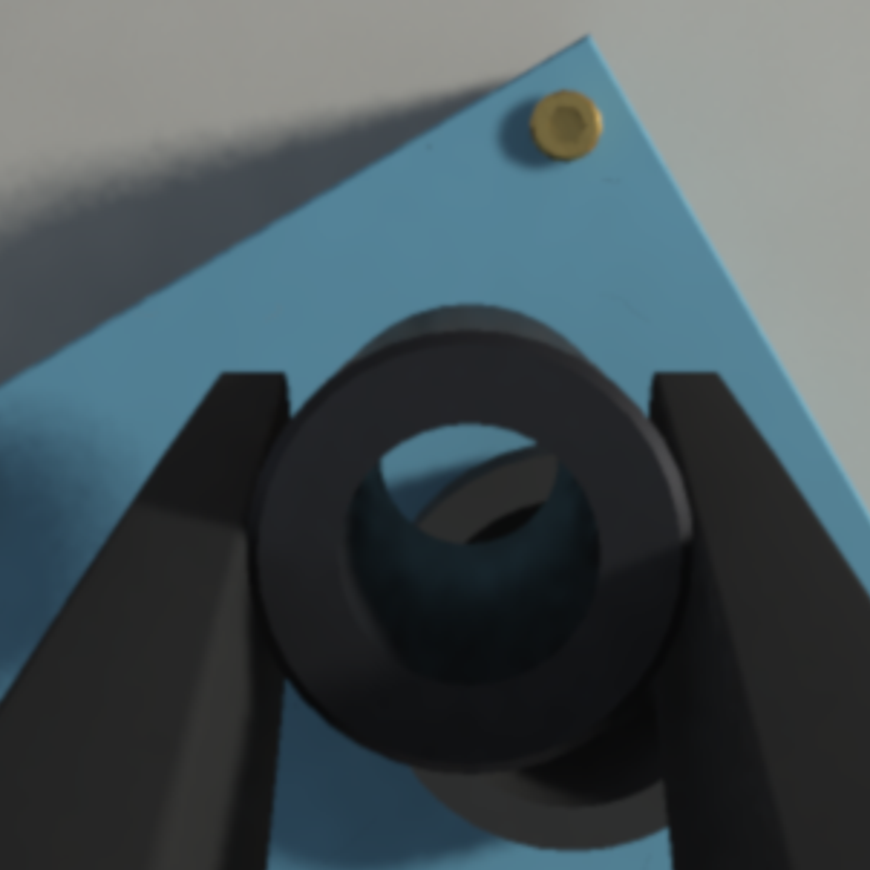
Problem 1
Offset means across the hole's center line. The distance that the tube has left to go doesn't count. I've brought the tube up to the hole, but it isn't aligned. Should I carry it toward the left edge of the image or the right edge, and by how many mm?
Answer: The right edge, 8.0 mm

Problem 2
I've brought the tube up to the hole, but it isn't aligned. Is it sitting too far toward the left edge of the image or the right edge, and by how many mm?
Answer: The left edge, 8.0 mm

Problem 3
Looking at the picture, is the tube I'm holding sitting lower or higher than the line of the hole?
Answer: higher

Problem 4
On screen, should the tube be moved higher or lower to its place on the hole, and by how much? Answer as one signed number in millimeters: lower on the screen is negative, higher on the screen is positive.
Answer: -16.4 mm

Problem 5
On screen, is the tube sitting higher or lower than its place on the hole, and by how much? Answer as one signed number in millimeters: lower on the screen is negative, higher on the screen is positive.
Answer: +16.4 mm
